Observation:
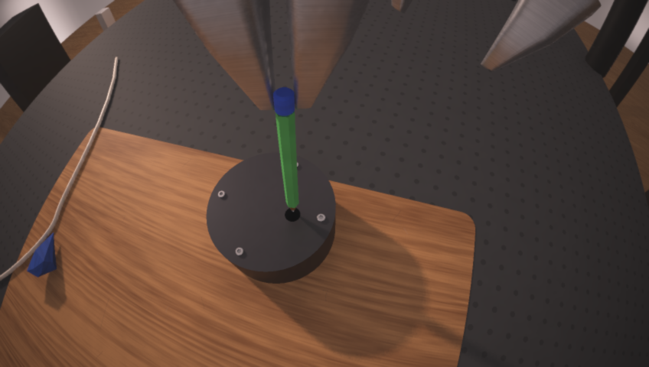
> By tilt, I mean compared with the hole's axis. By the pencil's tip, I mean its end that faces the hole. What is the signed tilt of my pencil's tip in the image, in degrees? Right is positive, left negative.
-4°
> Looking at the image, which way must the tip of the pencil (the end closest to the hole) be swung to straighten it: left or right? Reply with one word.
right
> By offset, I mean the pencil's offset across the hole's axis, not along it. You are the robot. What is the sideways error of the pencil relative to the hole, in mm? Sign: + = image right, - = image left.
+0.9 mm
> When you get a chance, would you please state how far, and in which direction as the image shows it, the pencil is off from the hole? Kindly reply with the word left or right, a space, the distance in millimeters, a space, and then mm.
right 0.9 mm
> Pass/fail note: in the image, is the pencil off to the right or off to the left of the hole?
Off to the right
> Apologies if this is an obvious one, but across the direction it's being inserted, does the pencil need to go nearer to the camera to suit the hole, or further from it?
nearer
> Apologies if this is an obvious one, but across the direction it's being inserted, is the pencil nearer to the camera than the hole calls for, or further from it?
further
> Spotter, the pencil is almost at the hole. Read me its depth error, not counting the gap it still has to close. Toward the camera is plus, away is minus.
-1.3 mm
